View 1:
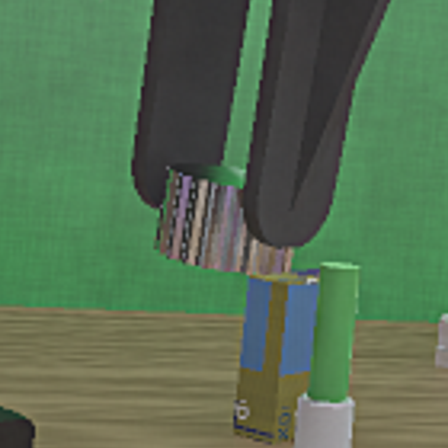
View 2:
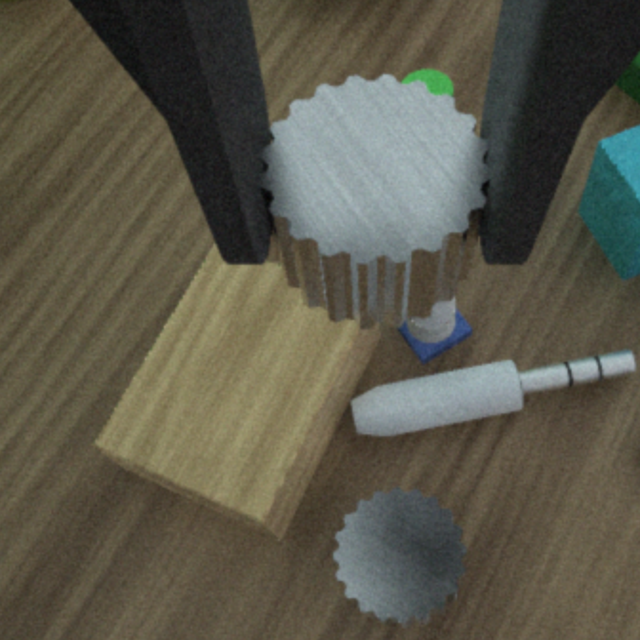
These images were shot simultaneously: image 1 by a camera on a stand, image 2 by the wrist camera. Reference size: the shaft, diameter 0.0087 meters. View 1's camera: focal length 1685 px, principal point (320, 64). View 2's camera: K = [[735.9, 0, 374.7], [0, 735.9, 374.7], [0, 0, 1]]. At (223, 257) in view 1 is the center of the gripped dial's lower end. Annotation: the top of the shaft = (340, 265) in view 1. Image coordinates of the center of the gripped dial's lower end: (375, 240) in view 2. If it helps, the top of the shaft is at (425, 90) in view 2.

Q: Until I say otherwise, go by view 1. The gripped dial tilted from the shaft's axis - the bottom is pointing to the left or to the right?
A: Left

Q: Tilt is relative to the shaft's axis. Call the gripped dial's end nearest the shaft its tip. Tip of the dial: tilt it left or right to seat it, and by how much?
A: Right by 3°

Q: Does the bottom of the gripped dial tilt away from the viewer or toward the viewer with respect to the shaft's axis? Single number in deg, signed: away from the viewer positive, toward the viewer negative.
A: 3

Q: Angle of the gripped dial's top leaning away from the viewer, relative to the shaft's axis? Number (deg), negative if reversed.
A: -3

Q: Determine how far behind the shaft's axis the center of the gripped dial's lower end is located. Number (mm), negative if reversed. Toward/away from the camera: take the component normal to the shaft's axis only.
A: -17
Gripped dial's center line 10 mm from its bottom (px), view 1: (230, 210)
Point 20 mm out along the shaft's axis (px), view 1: (350, 174)
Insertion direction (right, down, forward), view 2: [0.08, 0.39, 0.92]
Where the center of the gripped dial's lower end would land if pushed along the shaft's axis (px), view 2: (376, 245)
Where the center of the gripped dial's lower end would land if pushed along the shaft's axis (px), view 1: (222, 264)

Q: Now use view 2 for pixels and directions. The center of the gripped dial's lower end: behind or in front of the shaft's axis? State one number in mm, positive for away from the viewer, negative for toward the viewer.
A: -29

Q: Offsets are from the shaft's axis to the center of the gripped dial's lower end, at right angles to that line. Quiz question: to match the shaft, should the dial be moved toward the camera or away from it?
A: Away from it

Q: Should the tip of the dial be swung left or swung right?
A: It should be swung right.
